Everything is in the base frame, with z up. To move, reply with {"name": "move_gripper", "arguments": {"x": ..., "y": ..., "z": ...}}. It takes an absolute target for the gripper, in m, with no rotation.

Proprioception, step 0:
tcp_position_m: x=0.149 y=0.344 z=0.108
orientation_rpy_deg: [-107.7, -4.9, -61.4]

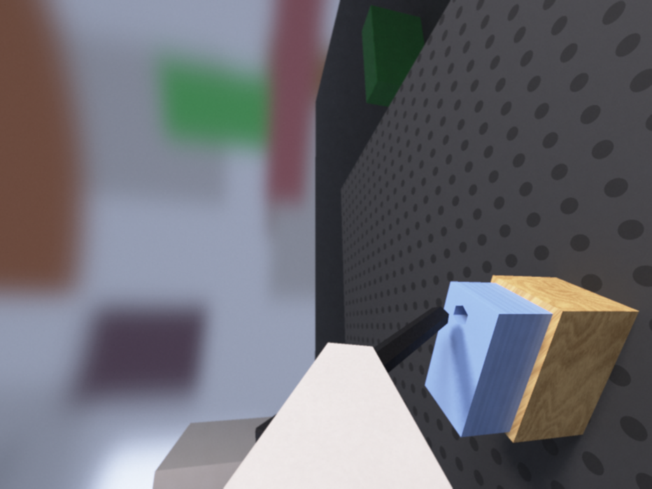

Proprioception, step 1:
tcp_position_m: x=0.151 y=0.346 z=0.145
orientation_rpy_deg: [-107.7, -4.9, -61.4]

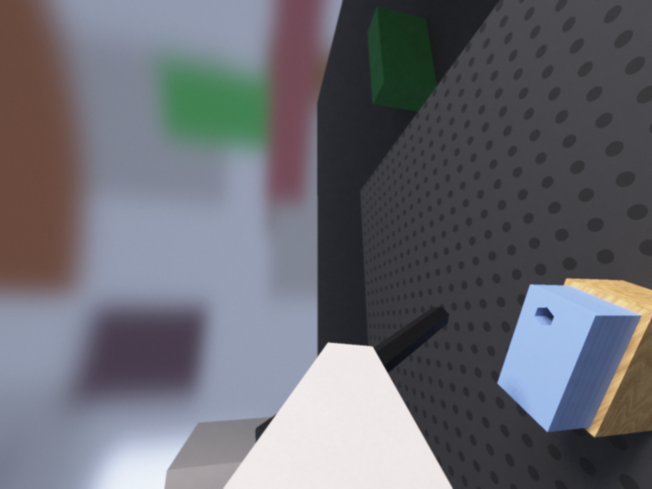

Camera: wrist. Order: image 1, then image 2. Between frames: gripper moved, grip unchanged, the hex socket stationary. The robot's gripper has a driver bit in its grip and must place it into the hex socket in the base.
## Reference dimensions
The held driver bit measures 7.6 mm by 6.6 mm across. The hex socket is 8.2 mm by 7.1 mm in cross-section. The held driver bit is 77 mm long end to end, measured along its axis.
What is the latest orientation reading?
[-107.7, -4.9, -61.4]

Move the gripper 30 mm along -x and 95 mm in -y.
{"name": "move_gripper", "arguments": {"x": 0.121, "y": 0.251, "z": 0.145}}
